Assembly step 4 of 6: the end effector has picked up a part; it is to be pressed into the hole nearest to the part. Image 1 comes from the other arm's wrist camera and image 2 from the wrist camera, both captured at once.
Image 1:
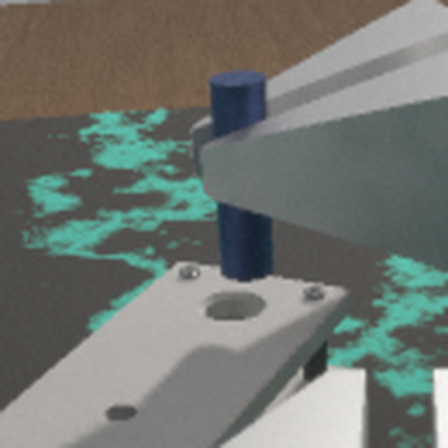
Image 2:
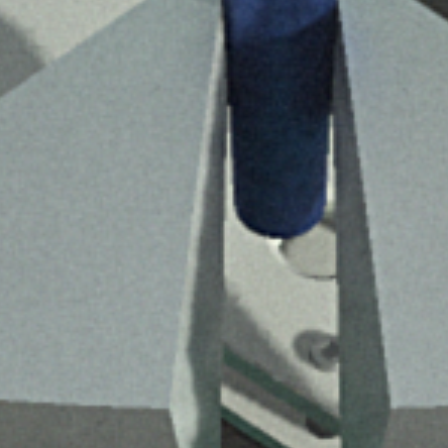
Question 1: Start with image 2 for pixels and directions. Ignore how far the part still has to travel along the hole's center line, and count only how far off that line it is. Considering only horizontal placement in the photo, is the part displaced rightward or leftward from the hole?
It's displaced leftward.

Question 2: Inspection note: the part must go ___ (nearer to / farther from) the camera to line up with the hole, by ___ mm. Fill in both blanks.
Farther from, 2 mm
